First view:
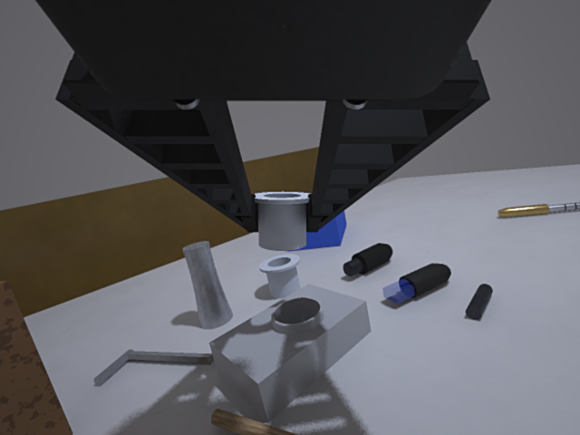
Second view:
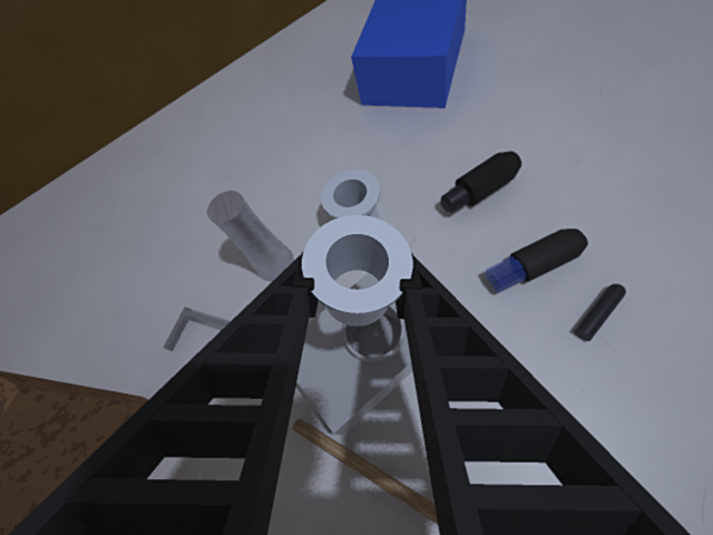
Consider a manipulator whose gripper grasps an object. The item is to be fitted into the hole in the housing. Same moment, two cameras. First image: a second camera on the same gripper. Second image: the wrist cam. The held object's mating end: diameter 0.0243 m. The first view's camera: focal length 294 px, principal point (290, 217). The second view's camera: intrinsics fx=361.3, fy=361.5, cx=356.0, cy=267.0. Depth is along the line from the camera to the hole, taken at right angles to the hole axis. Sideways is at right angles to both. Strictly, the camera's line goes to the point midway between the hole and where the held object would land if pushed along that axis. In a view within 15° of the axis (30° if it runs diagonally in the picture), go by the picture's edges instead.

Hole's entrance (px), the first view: (296, 310)
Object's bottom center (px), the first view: (282, 243)
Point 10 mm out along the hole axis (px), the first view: (293, 293)
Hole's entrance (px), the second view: (373, 328)
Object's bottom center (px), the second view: (356, 293)
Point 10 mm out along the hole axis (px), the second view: (369, 321)
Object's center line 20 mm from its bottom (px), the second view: (357, 268)
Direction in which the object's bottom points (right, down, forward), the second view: [0.00, 0.46, 0.89]
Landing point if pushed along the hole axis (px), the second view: (373, 324)
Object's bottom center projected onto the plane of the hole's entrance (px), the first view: (296, 308)
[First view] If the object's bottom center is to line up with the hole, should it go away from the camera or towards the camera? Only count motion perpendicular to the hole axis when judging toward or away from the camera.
Towards
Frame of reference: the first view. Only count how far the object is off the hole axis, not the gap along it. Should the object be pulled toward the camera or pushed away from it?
pulled
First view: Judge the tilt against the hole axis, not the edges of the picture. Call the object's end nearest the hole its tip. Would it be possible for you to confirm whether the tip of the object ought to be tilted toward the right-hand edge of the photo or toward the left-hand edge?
It ought to be tilted toward the right-hand edge.
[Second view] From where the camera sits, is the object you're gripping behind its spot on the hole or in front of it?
Behind
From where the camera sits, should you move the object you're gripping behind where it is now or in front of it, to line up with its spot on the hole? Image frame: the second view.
In front
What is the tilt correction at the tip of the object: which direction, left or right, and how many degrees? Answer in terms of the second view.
Right, 11°
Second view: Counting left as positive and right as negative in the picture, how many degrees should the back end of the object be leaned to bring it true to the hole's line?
11°
